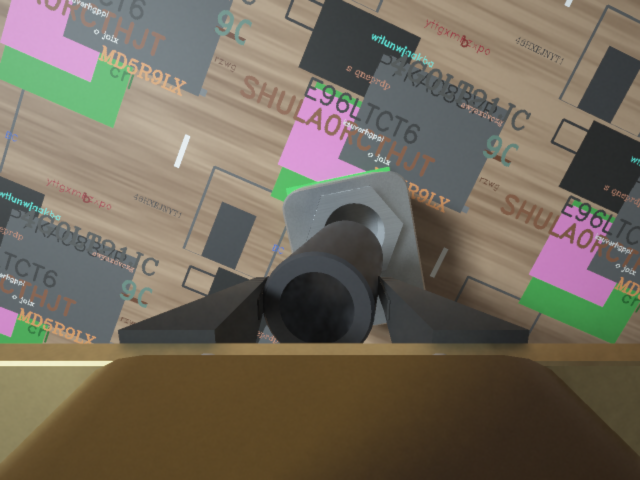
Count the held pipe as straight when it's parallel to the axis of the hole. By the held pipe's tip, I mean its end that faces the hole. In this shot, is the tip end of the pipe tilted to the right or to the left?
It's tilted to the right.
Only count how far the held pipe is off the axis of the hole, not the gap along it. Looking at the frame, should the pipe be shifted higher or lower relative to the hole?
Higher
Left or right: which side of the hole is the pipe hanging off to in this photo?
left
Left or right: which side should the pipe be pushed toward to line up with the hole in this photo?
right
